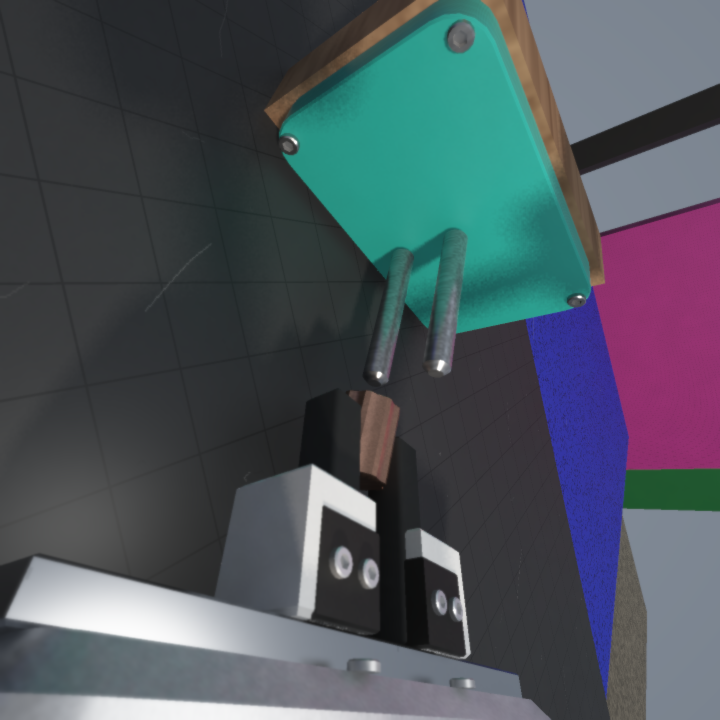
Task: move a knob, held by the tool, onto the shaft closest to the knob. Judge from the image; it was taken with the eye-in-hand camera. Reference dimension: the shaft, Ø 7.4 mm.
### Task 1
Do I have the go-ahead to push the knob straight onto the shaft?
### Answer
Yes. It's lined up and straight, so slide it straight on.
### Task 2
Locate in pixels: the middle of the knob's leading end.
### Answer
(369, 404)
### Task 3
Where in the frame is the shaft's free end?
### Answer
(374, 383)
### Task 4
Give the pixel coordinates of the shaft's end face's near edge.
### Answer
(374, 380)
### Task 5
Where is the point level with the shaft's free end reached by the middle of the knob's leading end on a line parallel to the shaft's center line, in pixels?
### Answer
(374, 383)
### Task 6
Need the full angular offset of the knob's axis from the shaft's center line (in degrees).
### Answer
0
